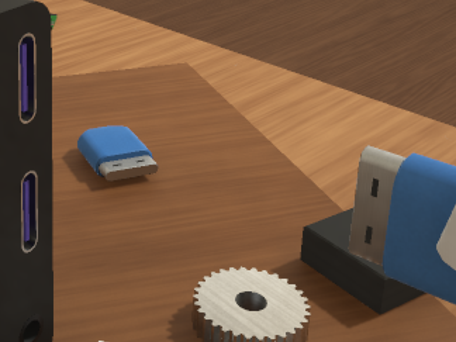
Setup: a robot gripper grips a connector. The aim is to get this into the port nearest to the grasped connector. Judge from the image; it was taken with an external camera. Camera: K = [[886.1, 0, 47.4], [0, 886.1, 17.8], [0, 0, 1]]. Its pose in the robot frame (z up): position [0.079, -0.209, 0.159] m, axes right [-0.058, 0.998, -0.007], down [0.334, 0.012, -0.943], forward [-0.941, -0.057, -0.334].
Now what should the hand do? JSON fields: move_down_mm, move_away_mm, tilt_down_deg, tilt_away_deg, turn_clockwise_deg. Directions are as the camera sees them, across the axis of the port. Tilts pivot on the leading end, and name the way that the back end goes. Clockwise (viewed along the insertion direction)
{"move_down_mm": 0.1, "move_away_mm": 0.1, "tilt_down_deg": 0, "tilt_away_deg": 0, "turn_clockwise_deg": 0}

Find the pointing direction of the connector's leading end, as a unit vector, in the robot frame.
[-0.64, -0.77, 0.00]

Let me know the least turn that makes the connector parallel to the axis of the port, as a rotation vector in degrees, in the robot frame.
[0, 0, 0]

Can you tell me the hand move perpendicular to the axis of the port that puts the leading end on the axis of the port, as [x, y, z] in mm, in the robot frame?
[0.0, 0.0, -0.1]

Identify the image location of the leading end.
(358, 199)

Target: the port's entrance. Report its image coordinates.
(27, 79)

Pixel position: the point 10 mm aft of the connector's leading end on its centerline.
(410, 218)

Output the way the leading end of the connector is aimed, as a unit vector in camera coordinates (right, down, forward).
[-0.73, -0.22, 0.64]

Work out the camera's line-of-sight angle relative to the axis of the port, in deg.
50

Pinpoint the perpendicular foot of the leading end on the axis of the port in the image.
(358, 200)

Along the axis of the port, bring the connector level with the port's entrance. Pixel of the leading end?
(27, 78)
